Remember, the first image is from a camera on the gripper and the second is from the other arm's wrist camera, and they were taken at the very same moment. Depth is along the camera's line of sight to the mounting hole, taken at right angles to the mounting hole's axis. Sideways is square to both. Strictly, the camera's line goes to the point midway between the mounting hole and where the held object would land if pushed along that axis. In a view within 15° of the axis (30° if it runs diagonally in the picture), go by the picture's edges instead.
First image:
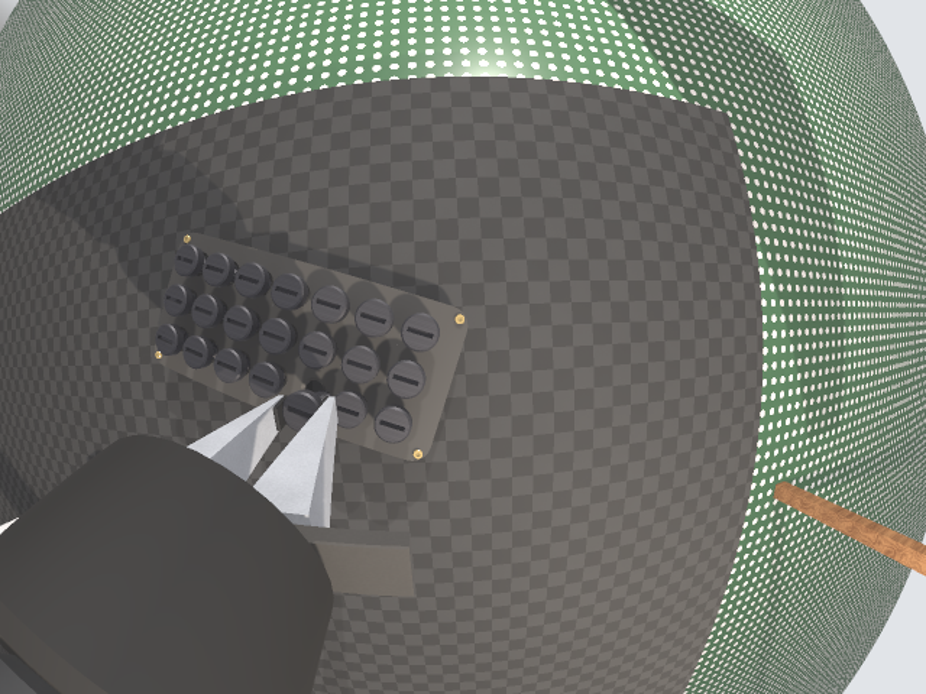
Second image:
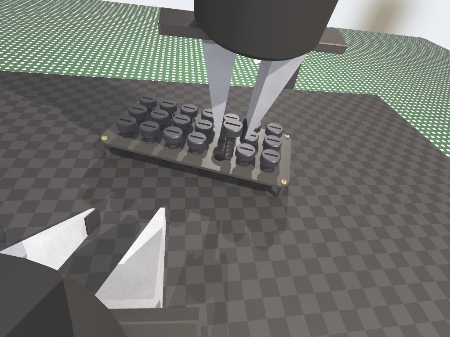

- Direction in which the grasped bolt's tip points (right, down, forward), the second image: [-0.13, 0.72, 0.68]
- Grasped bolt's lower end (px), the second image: (227, 155)
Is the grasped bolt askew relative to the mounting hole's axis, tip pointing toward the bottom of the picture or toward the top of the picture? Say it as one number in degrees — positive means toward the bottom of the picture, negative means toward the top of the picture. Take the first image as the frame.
0
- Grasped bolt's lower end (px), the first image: (324, 399)
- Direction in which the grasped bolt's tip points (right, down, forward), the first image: [-0.02, -0.02, 1.00]
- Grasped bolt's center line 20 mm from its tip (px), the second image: (230, 139)
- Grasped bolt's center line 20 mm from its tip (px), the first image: (311, 406)
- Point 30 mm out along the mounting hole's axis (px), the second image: (223, 130)
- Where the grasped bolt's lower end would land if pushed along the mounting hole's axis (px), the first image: (326, 397)
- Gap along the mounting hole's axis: 4 mm
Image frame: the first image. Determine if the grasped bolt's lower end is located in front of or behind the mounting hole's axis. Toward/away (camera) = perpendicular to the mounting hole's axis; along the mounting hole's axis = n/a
In front
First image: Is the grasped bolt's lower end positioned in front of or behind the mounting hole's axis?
In front
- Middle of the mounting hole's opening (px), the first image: (313, 390)
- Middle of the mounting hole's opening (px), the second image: (219, 155)
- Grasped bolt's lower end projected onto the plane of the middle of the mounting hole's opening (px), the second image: (227, 158)
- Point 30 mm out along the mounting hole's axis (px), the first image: (292, 400)
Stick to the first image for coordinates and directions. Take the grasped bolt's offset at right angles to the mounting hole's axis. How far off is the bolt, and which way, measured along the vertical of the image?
7 mm toward the bottom
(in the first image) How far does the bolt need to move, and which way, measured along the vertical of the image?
7 mm toward the top
